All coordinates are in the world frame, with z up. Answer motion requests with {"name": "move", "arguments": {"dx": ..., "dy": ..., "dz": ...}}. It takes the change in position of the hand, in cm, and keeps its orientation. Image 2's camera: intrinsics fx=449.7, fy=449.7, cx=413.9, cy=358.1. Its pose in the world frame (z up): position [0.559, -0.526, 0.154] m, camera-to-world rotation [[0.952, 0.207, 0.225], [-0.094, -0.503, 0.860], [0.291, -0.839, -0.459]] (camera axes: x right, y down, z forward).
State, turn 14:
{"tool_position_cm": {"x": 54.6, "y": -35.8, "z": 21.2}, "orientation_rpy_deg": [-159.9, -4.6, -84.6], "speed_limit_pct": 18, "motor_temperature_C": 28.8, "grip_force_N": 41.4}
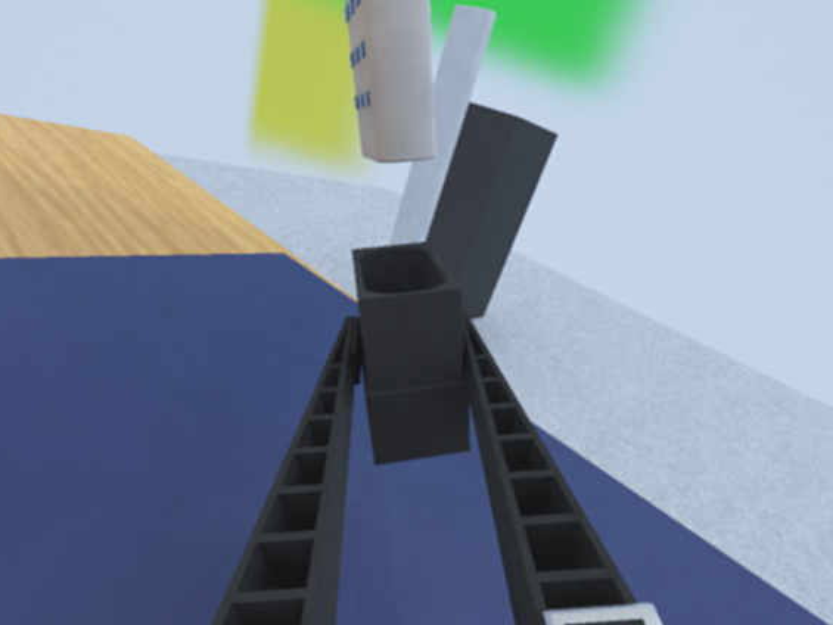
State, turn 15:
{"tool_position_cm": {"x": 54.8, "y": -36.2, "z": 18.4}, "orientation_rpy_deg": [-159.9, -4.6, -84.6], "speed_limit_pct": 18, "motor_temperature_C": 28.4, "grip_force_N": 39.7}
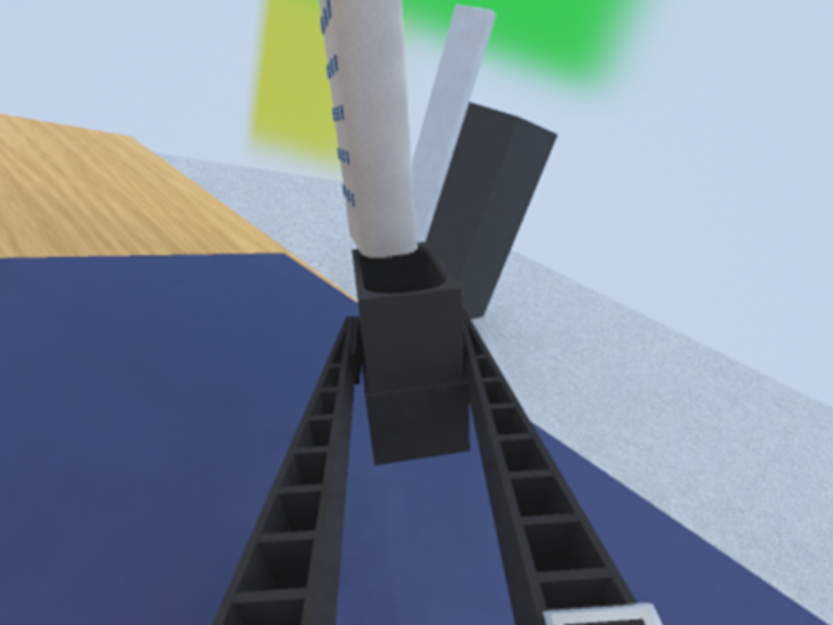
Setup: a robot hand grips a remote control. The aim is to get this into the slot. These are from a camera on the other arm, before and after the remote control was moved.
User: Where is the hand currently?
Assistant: {"x": 54.8, "y": -36.2, "z": 18.4}
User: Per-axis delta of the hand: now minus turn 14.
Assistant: {"x": 0.2, "y": -0.4, "z": -2.8}
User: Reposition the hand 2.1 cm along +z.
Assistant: {"name": "move", "arguments": {"dx": 0.0, "dy": 0.0, "dz": 2.1}}
